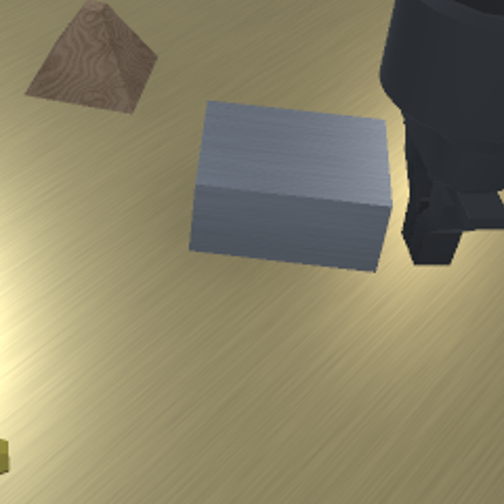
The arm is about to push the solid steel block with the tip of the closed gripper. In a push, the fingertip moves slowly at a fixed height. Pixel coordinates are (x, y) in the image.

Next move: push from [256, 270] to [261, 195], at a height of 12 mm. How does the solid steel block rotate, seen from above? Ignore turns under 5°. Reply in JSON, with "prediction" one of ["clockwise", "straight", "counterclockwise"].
{"prediction": "clockwise"}
